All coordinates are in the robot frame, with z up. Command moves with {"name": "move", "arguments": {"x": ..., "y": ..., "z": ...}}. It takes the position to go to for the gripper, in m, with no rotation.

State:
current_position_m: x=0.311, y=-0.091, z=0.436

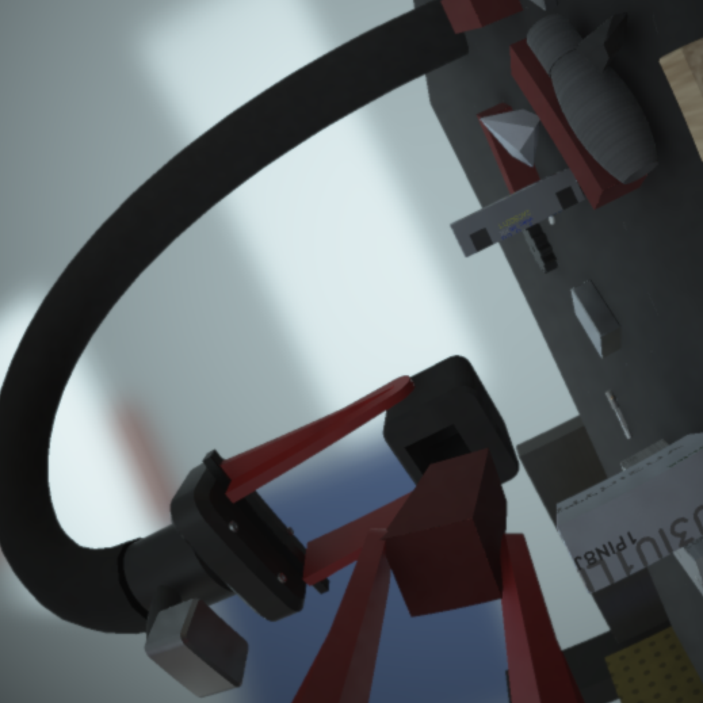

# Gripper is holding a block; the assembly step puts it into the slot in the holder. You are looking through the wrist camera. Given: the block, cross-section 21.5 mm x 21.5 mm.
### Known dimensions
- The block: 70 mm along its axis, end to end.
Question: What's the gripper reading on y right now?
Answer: -0.091
